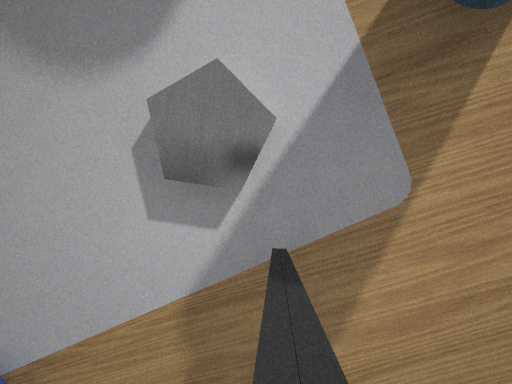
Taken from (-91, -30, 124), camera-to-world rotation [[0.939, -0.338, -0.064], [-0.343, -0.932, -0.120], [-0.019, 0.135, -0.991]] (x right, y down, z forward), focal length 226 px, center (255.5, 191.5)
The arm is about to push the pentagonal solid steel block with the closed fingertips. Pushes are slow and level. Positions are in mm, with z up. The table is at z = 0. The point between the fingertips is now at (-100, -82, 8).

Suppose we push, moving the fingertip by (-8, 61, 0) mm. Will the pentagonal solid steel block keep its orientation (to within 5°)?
Yes
